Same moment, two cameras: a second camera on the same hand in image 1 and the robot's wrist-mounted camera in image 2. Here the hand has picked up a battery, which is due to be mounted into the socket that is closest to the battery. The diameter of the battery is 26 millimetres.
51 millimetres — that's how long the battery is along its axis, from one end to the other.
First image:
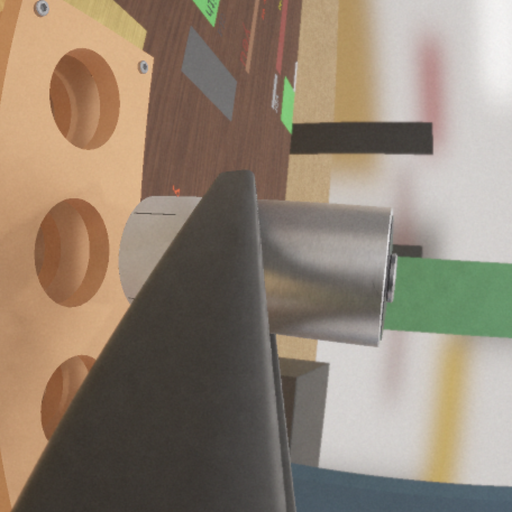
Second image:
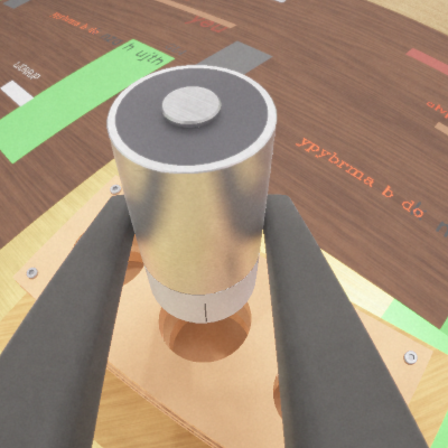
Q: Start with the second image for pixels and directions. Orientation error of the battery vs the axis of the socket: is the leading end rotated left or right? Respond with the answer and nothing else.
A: Left
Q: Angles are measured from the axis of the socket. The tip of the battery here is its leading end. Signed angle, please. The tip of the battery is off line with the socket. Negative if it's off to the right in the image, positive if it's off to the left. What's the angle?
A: 3°
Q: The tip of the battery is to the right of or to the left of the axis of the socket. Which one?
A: Right
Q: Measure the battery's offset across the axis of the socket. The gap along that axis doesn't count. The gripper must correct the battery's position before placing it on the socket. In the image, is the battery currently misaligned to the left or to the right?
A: To the right
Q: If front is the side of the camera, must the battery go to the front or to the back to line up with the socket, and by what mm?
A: To the front, 2.0 mm.
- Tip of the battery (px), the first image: (152, 255)
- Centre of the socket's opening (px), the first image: (75, 252)
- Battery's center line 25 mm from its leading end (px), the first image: (260, 265)
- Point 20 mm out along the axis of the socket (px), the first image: (140, 255)
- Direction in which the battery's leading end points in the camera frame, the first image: [-0.95, -0.10, 0.29]
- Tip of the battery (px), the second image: (202, 274)
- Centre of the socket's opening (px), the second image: (204, 318)
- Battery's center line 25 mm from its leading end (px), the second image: (197, 210)
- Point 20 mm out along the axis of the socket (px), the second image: (197, 285)
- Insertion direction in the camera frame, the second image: [0.05, 0.58, 0.81]
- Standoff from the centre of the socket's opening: 21.5 mm
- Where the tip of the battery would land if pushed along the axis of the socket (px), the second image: (209, 311)
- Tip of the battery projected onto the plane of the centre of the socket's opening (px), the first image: (82, 251)
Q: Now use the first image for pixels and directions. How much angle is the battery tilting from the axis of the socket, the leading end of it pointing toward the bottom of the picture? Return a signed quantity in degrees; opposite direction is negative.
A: -2
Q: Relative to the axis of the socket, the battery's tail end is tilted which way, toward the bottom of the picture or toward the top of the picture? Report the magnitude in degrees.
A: 2° down
